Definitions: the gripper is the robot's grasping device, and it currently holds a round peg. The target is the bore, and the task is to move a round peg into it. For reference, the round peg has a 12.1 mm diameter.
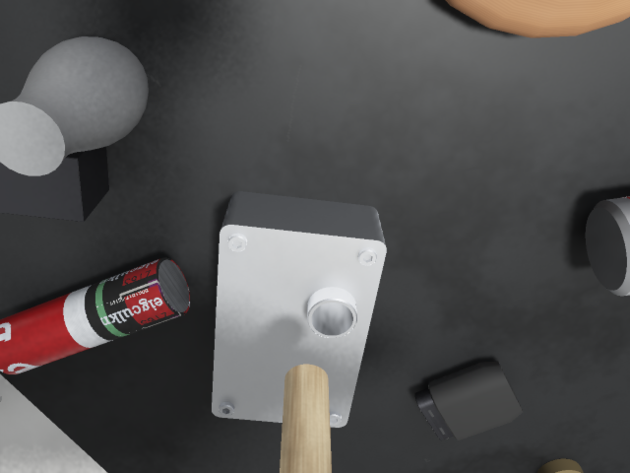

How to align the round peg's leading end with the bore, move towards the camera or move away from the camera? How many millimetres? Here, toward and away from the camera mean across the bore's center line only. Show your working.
Tip at [306, 380], bore at [332, 319]
Gap along the axis ≈ 21.9 mm
Pushed straight in, it lands at [307, 328]
Its miss has a component of 8.8 px away from the camera
Scale that way ≈ 2.51 px/mm
Offset = 8.8 / 2.51 = 3.5 mm
Answer: 3.5 mm towards
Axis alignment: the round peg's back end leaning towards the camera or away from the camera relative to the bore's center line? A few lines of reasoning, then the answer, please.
If it were straight, the round peg would be seen about 45° from end-on
It's seen about 47° from end-on
Its back end leans 47 - 45 = 2° away from the camera, so its tip points towards the camera
Answer: away
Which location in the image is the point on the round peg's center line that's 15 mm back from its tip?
[306, 424]
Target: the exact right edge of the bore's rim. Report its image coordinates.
[353, 319]
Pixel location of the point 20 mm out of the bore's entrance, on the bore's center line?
[334, 365]
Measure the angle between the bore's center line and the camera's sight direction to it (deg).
39
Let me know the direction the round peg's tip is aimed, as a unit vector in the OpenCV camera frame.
[0.00, -0.51, 0.86]
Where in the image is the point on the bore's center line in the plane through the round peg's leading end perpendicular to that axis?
[335, 370]
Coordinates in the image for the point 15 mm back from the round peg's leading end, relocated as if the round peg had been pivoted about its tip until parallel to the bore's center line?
[305, 423]
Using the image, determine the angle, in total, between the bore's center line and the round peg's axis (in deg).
2
